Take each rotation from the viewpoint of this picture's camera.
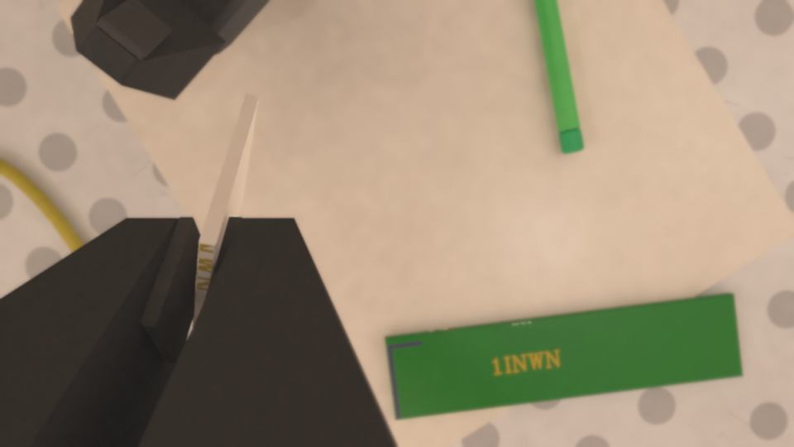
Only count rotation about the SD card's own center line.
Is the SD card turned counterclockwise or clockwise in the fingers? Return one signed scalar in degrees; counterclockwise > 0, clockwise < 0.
-18

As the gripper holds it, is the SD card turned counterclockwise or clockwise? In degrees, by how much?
18° clockwise
